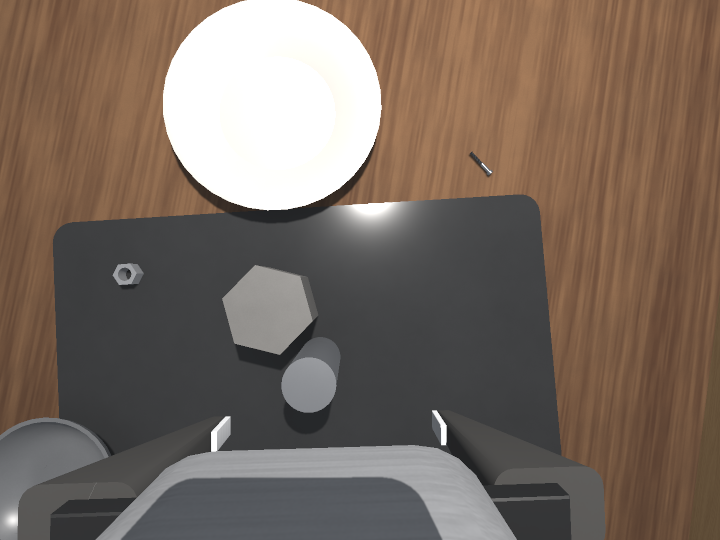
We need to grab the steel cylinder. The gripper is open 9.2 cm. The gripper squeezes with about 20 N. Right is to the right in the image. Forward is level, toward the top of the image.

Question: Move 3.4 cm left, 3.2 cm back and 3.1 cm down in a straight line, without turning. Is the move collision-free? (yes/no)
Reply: yes
